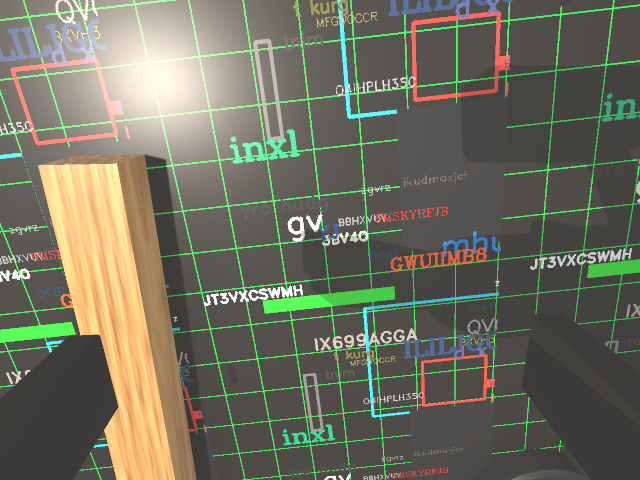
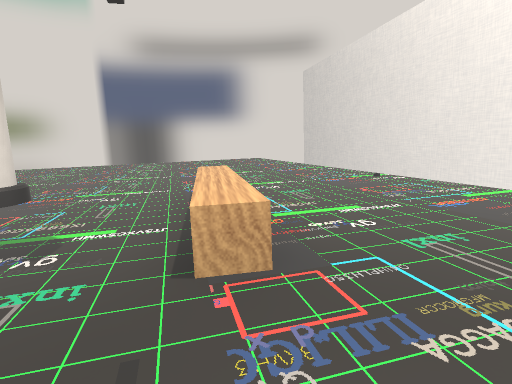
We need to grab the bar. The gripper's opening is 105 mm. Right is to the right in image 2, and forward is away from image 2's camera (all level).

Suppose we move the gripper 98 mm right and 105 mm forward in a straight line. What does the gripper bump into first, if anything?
Nothing
